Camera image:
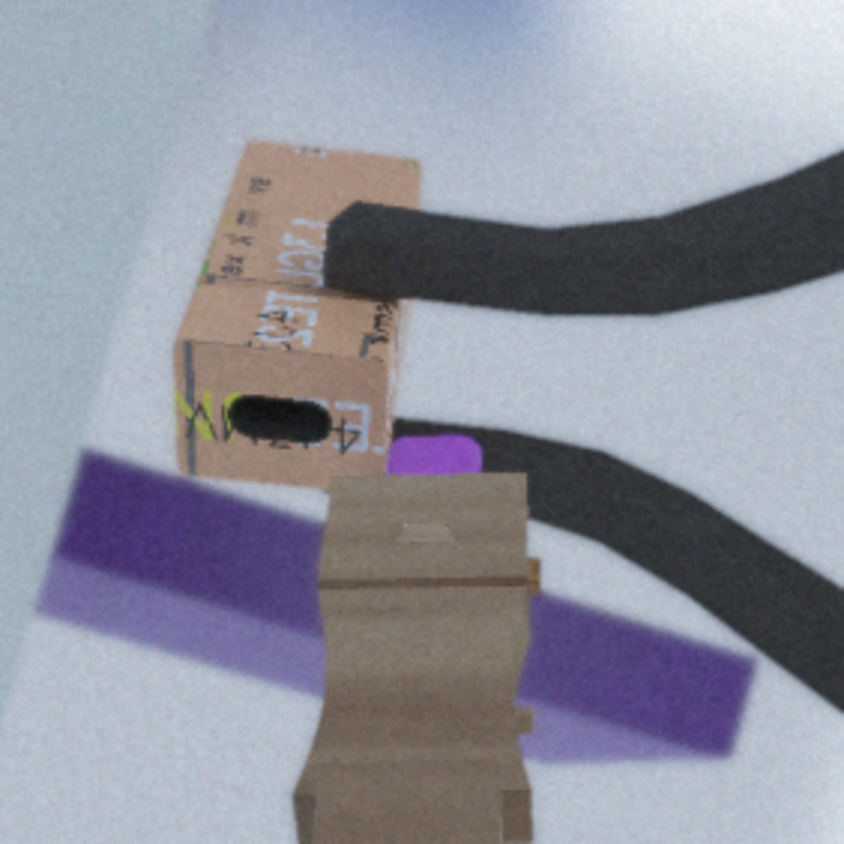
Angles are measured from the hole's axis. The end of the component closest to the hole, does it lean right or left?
It leans left.
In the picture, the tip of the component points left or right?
left
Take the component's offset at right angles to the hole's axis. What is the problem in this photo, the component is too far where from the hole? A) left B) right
B
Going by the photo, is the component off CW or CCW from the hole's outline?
It's off 6° CCW.
